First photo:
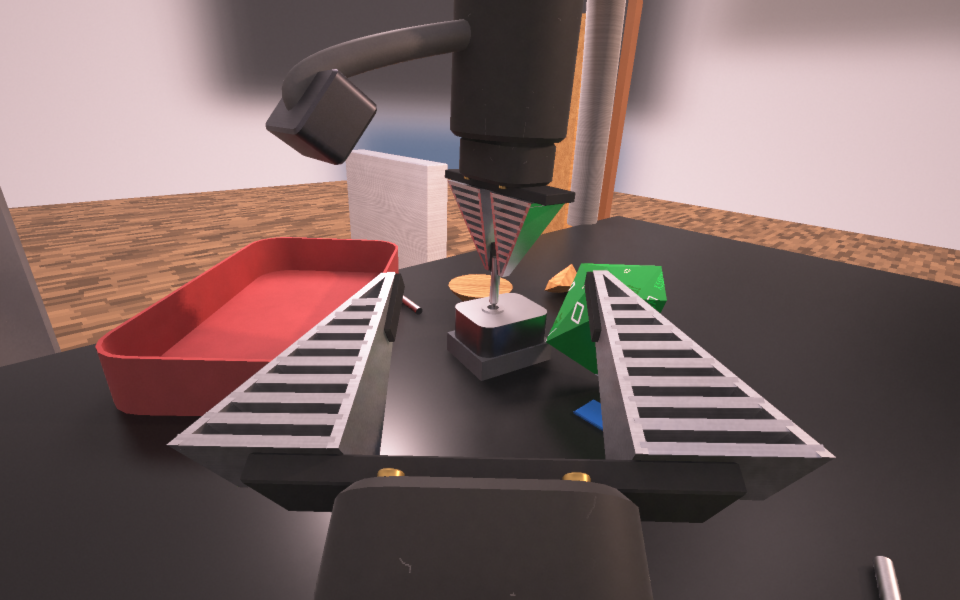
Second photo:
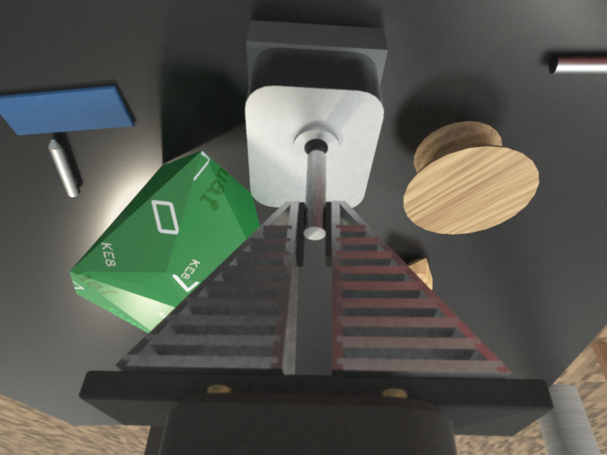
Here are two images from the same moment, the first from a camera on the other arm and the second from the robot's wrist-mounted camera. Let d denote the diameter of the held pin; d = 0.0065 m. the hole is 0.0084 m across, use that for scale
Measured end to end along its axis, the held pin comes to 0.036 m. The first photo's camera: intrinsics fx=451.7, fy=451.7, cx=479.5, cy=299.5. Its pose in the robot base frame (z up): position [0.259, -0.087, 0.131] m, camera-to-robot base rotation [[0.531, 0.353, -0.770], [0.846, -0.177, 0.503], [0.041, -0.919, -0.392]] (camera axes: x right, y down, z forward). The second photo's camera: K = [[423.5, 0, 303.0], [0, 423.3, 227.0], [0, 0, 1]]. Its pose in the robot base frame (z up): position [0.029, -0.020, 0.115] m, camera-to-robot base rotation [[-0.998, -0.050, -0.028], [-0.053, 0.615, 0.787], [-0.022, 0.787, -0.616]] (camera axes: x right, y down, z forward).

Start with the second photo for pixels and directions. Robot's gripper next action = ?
It's lined up and straight, so push it straight in.
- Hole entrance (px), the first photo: (492, 307)
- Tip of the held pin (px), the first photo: (493, 306)
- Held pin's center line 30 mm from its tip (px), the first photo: (496, 266)
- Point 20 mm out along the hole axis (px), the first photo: (494, 280)
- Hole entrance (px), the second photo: (316, 148)
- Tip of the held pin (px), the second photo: (317, 149)
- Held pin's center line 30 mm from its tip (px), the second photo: (315, 216)
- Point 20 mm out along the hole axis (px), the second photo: (315, 190)
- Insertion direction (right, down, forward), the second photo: [0.02, -0.79, 0.62]
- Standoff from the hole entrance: 0 mm
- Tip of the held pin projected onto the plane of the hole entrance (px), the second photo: (317, 149)
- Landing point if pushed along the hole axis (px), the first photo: (493, 306)
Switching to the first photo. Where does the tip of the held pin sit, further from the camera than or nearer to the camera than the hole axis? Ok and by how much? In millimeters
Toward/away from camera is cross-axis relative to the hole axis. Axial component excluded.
Further, 1 mm
